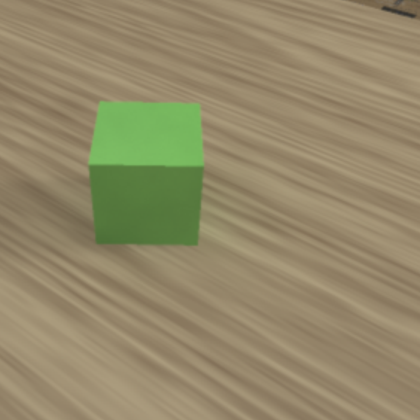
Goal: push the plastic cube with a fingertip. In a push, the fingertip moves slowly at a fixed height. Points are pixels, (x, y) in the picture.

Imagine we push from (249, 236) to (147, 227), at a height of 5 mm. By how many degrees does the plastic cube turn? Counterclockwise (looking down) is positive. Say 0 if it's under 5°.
-46

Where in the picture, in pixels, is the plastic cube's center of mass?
(148, 172)

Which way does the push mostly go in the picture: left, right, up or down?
left
